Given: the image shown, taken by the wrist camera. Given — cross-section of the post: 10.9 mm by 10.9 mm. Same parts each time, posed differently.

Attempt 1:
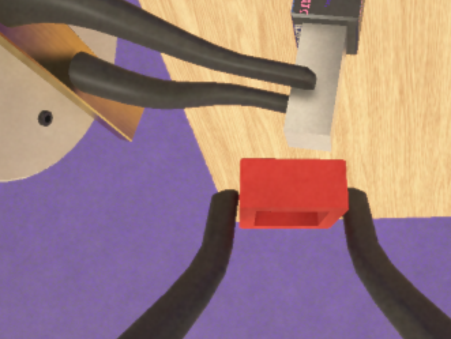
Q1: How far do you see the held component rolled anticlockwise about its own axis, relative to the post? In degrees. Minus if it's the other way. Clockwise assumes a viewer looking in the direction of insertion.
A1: -12
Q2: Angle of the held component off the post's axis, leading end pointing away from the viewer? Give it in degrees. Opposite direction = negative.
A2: 2
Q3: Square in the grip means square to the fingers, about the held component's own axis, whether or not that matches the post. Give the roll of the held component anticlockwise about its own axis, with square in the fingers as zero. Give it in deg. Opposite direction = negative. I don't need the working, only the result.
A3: -6
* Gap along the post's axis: 10.0 mm

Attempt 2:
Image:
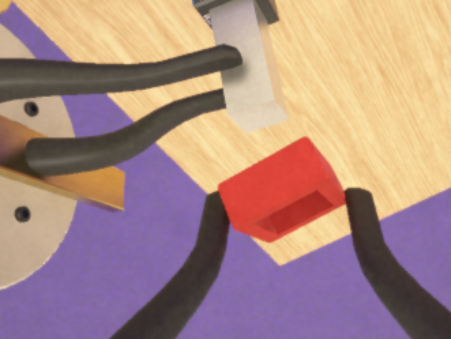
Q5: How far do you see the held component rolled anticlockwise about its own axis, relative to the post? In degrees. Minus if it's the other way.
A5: 1
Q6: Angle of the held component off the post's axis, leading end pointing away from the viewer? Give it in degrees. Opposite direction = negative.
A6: 3
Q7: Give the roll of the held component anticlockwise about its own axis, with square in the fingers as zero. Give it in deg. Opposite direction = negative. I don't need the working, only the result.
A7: 20
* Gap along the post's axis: 12.4 mm

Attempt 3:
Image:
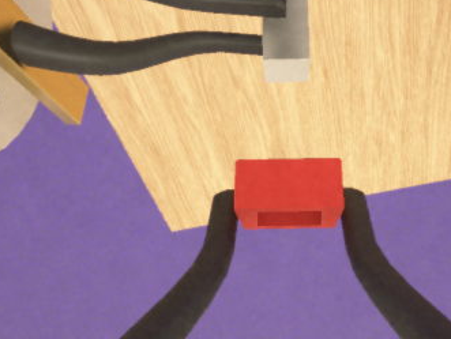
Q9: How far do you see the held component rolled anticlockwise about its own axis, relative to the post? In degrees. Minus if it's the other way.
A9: 0
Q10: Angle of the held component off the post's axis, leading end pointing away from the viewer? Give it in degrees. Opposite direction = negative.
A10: 0
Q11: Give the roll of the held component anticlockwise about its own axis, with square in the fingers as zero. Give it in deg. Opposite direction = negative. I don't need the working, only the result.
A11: 0
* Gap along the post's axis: 26.0 mm

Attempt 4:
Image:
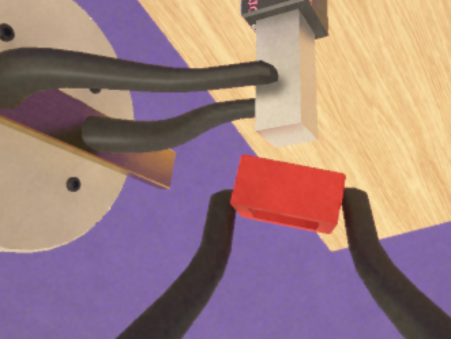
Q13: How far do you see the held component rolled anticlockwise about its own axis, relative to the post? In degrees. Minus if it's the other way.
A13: -23
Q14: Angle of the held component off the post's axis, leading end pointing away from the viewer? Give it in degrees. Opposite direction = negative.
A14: -6
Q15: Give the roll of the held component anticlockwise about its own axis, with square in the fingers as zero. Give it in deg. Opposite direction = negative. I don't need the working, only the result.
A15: 1
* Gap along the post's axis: 8.8 mm

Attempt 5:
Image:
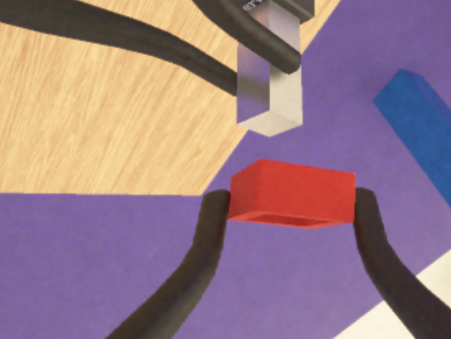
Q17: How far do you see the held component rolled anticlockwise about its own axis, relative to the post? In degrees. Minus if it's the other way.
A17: 26
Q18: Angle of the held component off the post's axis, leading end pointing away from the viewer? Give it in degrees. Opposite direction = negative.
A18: -5
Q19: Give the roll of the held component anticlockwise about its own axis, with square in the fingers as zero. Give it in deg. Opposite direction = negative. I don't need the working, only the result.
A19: -22
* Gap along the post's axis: 12.5 mm
